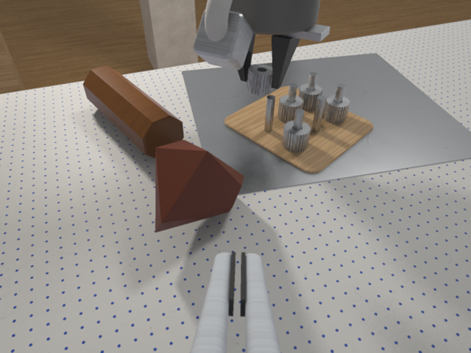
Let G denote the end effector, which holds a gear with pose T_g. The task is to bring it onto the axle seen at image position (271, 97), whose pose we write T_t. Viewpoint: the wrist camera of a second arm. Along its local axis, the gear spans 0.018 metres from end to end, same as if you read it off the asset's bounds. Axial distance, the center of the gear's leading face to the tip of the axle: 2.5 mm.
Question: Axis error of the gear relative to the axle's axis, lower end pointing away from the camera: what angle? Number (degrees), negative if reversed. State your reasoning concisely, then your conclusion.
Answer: If it were straight, the gear would be seen about 61° from end-on
It's seen about 63° from end-on
Its back end leans 63 - 61 = 2° away from the camera, so its lower end points toward the camera
Answer: -2
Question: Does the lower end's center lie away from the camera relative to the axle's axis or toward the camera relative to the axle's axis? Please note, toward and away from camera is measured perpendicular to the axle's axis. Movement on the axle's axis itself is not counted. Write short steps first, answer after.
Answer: Lower end at [259, 89], axle at [271, 97]
Gap along the axis ≈ 2.5 mm
Pushed straight on, it lands at [259, 92]
Its miss has a component of 4.4 px away from the camera
Scale that way ≈ 0.59 px/mm
Offset = 4.4 / 0.59 = 7.5 mm
Answer: Away
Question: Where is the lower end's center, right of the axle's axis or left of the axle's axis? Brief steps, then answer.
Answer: Lower end at [259, 89], axle at [271, 97]
Gap along the axis ≈ 2.5 mm
Pushed straight on, it lands at [259, 92]
Its miss has a component of 12.1 px left
Scale that way ≈ 1.16 px/mm
Offset = 12.1 / 1.16 = 10.4 mm
Answer: Left
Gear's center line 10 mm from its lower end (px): [260, 78]
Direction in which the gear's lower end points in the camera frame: [-0.07, 0.75, 0.65]
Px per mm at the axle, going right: 1.2
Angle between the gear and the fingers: 4°
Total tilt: 4°
